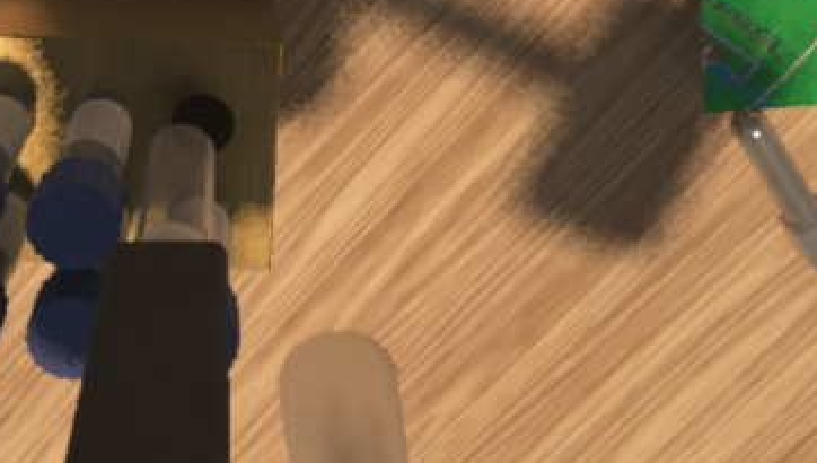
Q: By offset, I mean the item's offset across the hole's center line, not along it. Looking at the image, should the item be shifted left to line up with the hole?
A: No

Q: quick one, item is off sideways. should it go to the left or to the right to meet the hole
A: to the right
